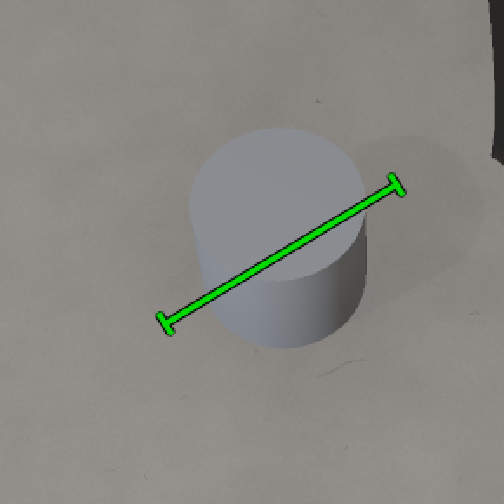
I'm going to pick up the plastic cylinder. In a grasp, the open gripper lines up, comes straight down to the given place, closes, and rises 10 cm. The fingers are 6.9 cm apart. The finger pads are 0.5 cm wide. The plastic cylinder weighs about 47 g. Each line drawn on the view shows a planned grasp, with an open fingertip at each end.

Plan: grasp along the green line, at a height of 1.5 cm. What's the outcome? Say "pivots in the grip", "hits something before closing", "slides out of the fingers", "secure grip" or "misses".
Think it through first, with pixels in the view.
Open fingertips: [165, 323] and [396, 184]
Way in: clear.
The fingers overlap it by 2.2 cm from their tips.
Width at the pads: 4.1 cm
Once gripped, the pads press on it head-on.
Weight: about 47 g
Center of mass: [281, 239], 0.2 cm horizontally from the middle of where it's gripped
The pads can hold that.
Answer: secure grip
